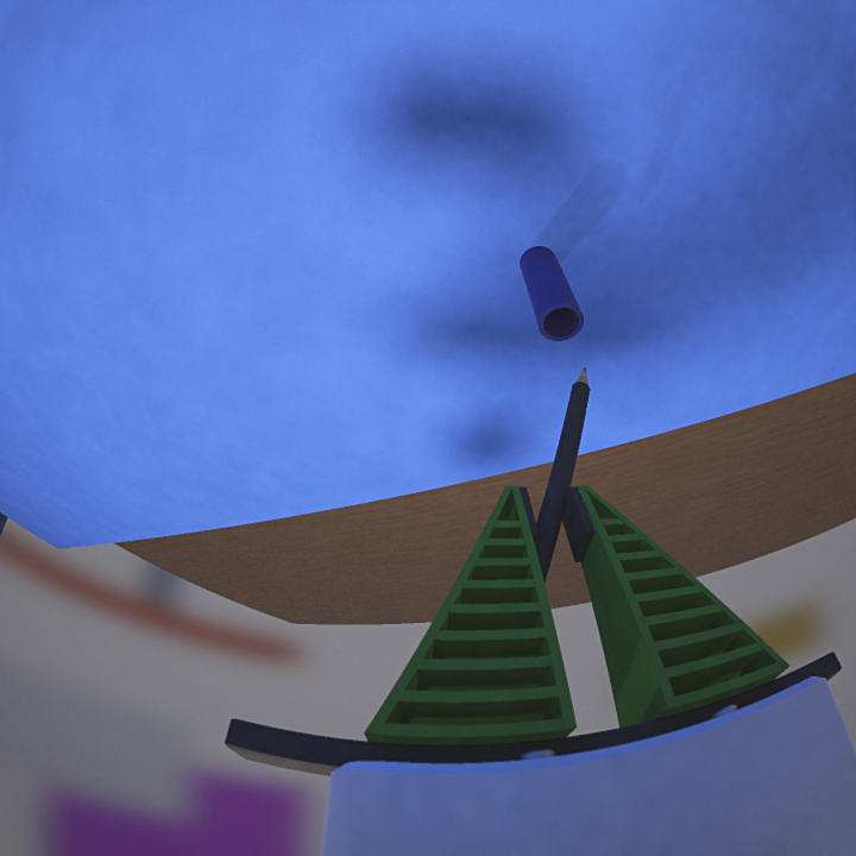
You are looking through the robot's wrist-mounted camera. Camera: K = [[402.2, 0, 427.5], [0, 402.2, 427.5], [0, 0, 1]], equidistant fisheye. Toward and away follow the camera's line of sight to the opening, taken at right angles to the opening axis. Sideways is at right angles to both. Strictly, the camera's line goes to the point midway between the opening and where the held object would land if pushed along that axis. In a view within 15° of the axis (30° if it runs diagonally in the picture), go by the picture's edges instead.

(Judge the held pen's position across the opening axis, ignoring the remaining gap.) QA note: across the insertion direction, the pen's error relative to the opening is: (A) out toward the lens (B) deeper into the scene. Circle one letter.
B

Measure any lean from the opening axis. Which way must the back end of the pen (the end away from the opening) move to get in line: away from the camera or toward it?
Away from the camera

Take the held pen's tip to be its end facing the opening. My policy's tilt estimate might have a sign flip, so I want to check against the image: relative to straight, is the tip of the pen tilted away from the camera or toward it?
The tip is tilted away from the camera.

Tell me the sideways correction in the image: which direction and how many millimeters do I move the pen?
Left, 3 mm

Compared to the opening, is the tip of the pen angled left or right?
Right.

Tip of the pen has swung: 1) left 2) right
2
